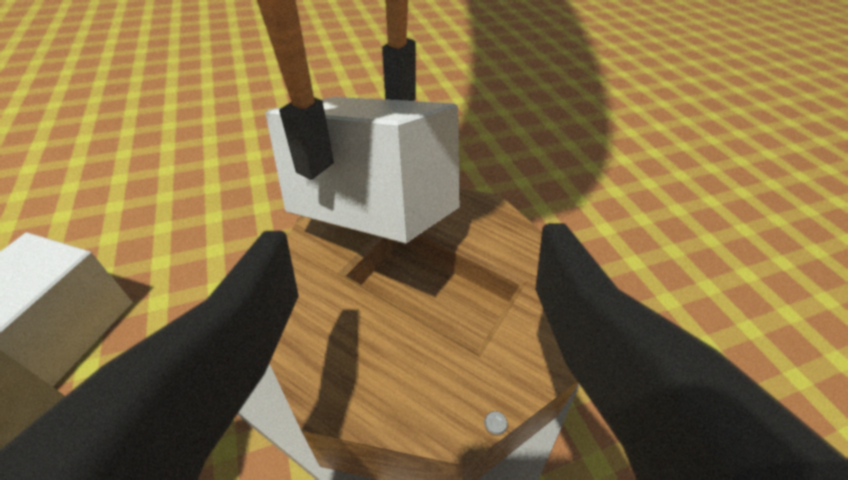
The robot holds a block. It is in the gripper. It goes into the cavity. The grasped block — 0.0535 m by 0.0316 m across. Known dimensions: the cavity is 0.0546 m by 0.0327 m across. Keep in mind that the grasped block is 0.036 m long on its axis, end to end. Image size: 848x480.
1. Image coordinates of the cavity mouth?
[432, 277]
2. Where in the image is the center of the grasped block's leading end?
[371, 211]
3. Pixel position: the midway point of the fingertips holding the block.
[361, 132]
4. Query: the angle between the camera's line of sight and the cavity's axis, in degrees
38 degrees
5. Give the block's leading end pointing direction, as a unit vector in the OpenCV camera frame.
[0.04, 0.90, 0.44]
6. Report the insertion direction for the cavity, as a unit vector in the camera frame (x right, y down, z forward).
[-0.03, 0.68, 0.74]
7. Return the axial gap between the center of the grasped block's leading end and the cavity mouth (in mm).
16.9 mm
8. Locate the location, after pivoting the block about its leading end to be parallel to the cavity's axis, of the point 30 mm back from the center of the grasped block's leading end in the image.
[365, 139]
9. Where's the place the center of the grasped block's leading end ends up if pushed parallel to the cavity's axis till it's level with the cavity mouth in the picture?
[374, 243]
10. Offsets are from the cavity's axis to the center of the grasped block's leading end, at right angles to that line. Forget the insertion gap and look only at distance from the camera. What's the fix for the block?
Move it toward the camera.
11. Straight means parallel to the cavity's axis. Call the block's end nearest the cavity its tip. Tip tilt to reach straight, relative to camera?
21° away from the camera.
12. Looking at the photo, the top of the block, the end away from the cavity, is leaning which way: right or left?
left
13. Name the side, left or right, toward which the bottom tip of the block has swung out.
right
